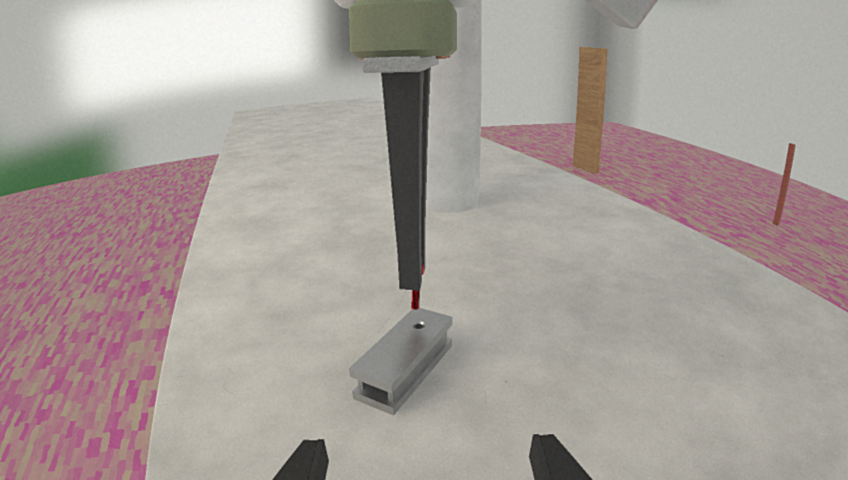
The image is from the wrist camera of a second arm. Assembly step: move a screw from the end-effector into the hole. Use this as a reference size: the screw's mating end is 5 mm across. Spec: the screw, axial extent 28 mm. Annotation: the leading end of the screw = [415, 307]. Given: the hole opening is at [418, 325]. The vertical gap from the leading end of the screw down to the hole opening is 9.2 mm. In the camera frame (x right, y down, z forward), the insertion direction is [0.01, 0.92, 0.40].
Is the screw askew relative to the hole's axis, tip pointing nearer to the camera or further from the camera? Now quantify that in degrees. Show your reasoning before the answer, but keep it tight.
If it were straight, the screw would be seen about 58° from end-on
It's seen about 58° from end-on
Its back end leans 58 - 58 = 0°
Answer: 0 deg
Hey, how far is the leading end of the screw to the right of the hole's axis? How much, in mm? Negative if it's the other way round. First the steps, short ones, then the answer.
Tip at [415, 307], hole at [418, 325]
Gap along the axis ≈ 9.2 mm
Pushed straight in, it lands at [415, 320]
Its miss has a component of 3.1 px to the left
Scale that way ≈ 1.69 px/mm
Offset = 3.1 / 1.69 = 1.8 mm
Answer: -1.8
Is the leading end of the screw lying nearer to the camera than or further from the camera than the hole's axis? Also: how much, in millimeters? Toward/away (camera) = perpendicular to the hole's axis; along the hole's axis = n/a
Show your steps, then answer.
Tip at [415, 307], hole at [418, 325]
Gap along the axis ≈ 9.2 mm
Pushed straight in, it lands at [415, 320]
Its miss has a component of 4.3 px further from the camera
Scale that way ≈ 0.94 px/mm
Offset = 4.3 / 0.94 = 4.6 mm
Answer: 4.6 mm further
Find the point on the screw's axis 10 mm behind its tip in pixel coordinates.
[415, 293]
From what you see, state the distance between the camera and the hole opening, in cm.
27.0 cm
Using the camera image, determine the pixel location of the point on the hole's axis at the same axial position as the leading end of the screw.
[418, 312]
